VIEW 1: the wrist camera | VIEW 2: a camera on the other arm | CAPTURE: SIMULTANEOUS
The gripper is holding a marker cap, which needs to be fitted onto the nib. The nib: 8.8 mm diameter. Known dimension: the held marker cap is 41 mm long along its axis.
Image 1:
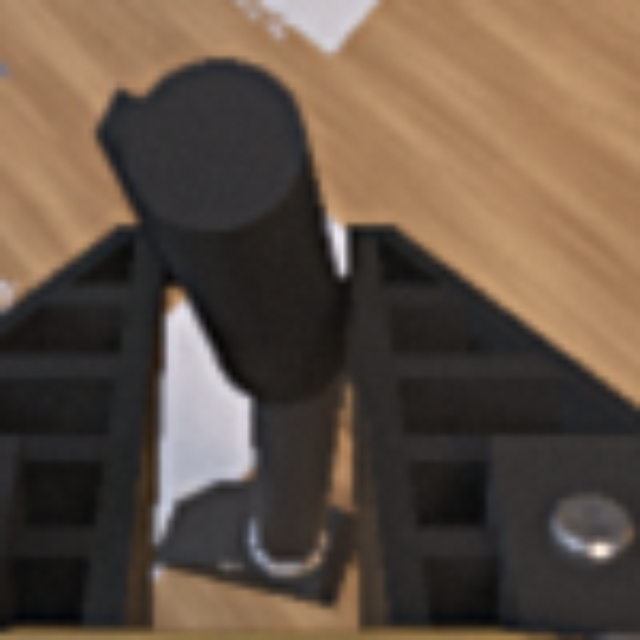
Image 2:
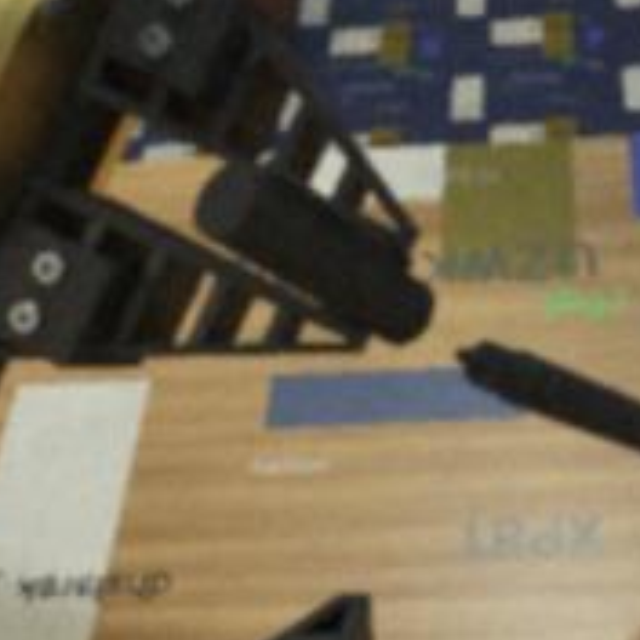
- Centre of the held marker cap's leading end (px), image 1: (282, 335)
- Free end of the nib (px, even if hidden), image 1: (306, 279)
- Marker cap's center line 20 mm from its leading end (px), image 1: (253, 253)
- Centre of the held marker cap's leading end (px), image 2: (407, 313)
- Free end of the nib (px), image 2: (460, 354)
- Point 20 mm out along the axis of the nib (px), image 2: (376, 321)
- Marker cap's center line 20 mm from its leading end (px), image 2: (326, 263)
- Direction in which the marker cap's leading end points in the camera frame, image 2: [0.53, 0.35, 0.77]
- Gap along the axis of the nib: 8 mm
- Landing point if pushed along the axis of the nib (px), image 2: (438, 326)
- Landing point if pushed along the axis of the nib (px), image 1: (281, 361)
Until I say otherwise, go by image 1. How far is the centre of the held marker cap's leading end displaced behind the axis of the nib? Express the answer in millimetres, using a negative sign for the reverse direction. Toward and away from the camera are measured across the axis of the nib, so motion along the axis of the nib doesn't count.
-7
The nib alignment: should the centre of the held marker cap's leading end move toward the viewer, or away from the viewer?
Away
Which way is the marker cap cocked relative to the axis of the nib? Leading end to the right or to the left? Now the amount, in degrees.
7° right
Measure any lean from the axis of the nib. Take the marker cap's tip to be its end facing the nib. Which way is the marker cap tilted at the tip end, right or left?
Right
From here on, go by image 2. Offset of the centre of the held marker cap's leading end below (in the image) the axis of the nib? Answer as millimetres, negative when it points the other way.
-3
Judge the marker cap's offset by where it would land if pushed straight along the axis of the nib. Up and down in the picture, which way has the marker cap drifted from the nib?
Up
